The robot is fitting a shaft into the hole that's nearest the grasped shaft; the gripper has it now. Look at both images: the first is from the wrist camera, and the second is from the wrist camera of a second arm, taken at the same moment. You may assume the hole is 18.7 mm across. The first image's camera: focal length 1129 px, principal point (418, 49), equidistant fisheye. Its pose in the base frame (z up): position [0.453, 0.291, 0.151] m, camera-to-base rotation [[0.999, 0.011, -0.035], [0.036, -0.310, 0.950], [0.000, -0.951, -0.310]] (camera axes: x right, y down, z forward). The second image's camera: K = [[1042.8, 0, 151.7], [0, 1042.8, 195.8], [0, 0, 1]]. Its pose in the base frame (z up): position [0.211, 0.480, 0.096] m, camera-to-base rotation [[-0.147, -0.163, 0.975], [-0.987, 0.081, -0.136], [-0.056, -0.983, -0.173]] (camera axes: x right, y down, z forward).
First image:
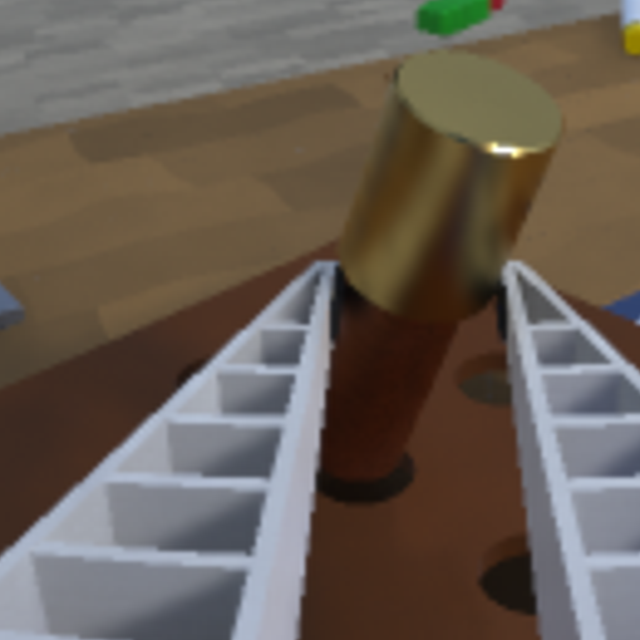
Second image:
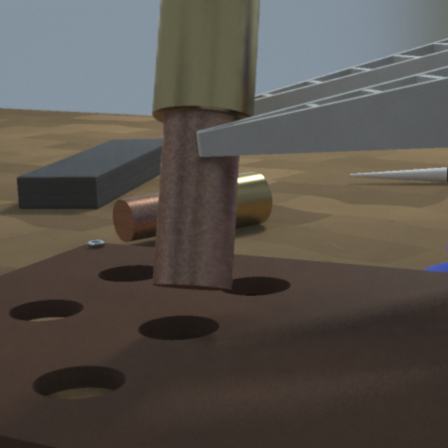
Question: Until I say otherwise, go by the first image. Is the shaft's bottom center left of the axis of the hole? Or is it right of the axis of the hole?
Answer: left

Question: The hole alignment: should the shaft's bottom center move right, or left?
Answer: right

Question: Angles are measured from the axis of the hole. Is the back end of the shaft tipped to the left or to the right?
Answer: right

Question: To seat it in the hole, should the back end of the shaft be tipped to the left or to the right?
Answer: left

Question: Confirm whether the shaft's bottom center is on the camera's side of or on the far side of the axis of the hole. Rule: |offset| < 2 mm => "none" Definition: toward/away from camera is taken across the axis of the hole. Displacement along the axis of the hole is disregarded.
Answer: camera's side

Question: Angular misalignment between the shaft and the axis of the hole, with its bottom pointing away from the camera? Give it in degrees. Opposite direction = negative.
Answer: 12
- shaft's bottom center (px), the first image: (350, 438)
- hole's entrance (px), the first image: (361, 469)
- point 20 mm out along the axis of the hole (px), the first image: (358, 376)
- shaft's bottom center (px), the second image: (192, 287)
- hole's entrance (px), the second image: (178, 327)
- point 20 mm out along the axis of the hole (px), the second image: (173, 241)
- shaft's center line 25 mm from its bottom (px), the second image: (198, 178)
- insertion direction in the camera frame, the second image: [0.06, 0.98, 0.17]
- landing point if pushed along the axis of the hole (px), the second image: (194, 327)
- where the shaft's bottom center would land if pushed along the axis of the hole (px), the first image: (352, 481)

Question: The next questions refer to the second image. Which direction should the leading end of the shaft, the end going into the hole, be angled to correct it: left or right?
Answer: right

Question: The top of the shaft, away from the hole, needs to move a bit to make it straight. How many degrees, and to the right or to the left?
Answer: 7° to the left

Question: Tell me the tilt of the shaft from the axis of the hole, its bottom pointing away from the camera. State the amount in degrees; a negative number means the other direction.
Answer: -18
